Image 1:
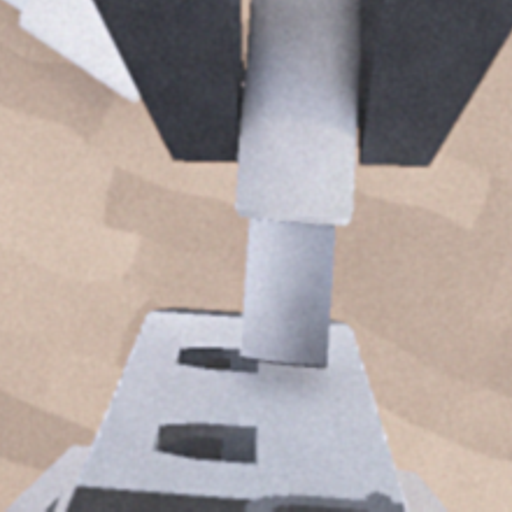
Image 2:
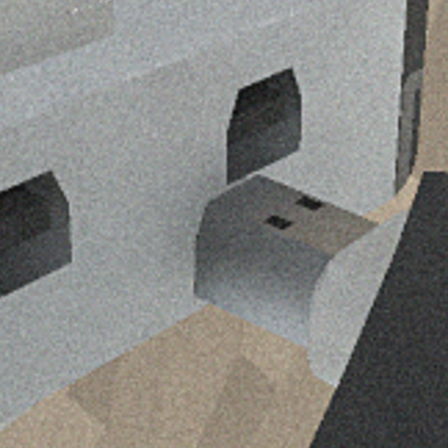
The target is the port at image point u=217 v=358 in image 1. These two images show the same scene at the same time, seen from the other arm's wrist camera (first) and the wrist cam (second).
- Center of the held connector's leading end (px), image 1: (283, 356)
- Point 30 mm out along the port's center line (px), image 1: (233, 34)
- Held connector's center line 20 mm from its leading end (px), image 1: (297, 126)
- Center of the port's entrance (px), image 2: (265, 123)
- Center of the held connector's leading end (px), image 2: (229, 230)
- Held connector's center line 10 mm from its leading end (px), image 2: (340, 278)
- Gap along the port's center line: 2.1 mm
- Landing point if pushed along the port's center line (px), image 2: (208, 220)
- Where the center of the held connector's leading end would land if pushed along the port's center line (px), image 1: (282, 381)
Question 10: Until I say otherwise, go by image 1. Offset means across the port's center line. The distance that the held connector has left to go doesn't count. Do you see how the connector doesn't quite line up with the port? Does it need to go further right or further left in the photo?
It needs to go further left.
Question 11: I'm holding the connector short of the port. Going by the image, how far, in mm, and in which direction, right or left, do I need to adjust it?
5.9 mm, left
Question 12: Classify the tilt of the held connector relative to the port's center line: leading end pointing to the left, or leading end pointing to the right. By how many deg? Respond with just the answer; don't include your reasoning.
1° left
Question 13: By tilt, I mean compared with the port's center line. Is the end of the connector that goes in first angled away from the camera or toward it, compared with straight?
toward
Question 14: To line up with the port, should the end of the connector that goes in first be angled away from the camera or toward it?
away
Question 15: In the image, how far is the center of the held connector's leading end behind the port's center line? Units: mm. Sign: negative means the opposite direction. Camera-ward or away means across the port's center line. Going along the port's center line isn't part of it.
-6.0
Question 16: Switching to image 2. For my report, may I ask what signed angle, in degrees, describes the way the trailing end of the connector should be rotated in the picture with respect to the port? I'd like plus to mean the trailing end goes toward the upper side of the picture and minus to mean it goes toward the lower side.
-2°
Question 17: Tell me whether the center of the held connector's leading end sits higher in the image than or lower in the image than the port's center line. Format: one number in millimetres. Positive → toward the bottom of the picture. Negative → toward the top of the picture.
8.3
